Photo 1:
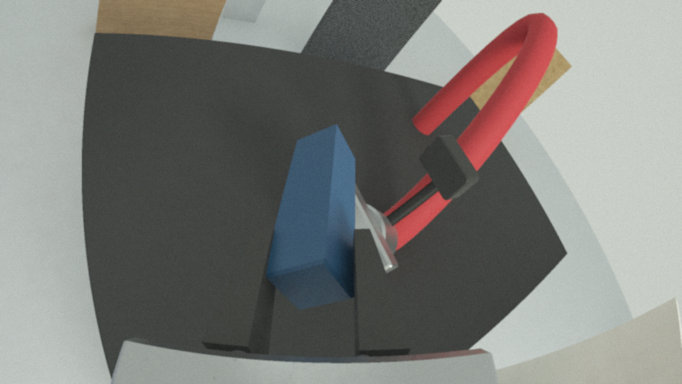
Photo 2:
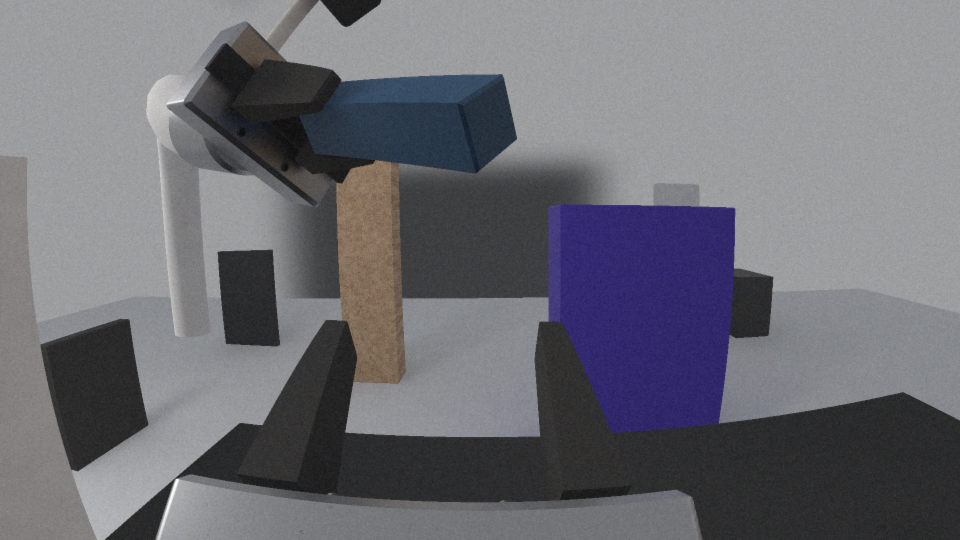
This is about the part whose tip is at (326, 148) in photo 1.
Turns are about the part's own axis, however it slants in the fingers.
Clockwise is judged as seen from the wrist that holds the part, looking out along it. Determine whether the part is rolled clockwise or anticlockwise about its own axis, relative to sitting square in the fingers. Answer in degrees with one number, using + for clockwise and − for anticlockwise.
-25.2
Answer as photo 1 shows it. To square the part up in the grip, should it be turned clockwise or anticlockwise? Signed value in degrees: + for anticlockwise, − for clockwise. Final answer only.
-25.2
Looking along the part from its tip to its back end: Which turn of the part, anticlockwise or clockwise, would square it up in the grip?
anticlockwise
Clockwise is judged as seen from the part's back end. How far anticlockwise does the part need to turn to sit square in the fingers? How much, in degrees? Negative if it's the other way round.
-25.2
